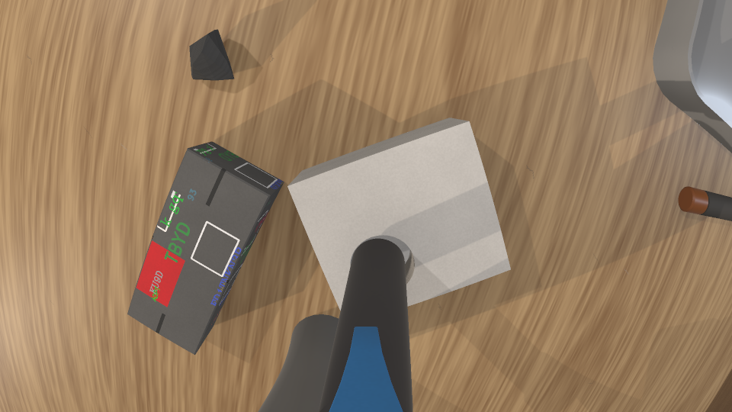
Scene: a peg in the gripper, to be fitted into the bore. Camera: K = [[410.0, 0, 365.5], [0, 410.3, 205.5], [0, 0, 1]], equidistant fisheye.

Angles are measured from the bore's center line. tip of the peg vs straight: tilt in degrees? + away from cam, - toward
-2.4°

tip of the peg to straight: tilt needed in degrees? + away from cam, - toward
+2.4°

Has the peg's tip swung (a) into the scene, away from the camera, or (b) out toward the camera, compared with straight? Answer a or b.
b

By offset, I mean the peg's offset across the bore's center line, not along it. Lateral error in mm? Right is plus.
-1.5 mm

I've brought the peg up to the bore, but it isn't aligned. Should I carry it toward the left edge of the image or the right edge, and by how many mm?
The right edge, 1.5 mm

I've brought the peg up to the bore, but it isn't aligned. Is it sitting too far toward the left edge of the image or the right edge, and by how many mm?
The left edge, 1.5 mm

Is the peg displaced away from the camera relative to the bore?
No

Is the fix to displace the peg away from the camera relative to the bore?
Yes

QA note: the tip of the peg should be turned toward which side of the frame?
Left
